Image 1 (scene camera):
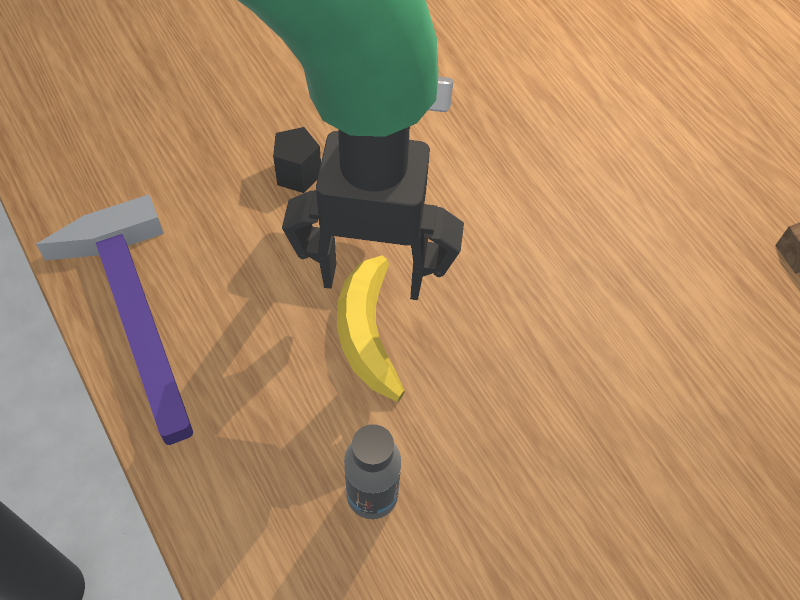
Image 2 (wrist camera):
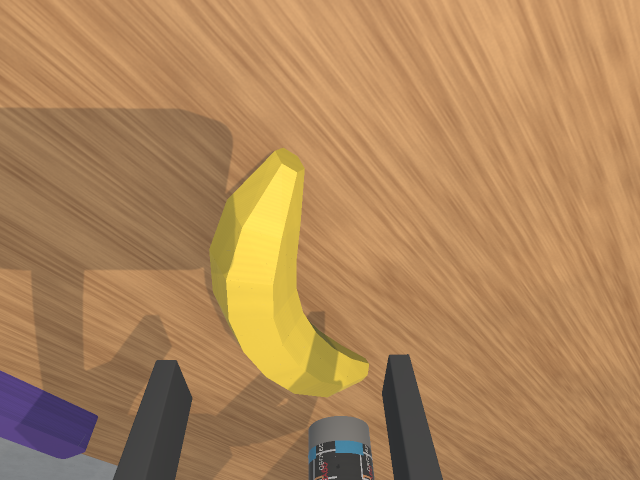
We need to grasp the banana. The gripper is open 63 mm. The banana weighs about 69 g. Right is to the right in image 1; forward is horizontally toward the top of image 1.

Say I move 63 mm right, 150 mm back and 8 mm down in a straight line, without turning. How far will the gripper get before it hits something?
About 148 mm
